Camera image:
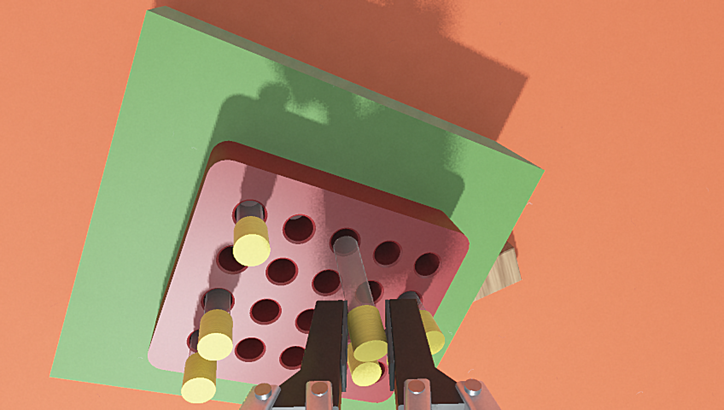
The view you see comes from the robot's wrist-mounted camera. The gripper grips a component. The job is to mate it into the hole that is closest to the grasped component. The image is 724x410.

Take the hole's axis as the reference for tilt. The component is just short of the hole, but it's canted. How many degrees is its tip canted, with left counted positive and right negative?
-6°
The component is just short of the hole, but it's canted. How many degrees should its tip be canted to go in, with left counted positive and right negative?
+6°
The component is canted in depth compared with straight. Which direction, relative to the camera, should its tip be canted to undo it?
Away from the camera
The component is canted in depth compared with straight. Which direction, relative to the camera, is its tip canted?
Toward the camera
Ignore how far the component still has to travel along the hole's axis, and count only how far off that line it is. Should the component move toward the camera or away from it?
away
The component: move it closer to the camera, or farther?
Farther
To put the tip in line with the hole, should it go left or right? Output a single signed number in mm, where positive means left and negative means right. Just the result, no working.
-0.4
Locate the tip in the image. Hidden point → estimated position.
(344,244)
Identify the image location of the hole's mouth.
(345,242)
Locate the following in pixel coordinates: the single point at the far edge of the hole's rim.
(349,253)
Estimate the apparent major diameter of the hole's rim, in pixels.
28 px
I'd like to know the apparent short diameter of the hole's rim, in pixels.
24 px
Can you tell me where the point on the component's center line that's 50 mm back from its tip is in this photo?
(371,349)
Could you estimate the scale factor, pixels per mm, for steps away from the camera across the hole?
2.1
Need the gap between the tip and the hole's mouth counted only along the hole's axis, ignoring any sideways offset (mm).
2.7 mm
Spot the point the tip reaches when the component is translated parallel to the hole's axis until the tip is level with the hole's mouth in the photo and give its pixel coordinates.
(343,241)
